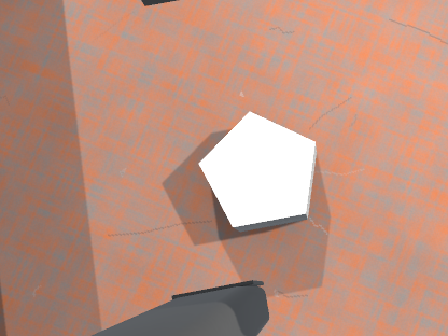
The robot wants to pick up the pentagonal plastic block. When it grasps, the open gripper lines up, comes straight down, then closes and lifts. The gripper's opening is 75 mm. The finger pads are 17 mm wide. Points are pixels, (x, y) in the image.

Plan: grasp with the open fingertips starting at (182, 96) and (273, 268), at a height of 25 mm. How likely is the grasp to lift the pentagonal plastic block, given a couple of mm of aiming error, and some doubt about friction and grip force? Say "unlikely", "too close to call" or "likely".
unlikely
